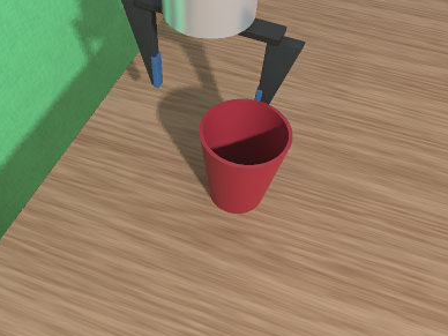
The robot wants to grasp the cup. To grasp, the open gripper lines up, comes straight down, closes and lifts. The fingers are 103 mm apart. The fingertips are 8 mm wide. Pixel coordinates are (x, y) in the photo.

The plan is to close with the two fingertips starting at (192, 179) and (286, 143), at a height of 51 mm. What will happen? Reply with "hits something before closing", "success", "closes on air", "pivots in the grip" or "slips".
success
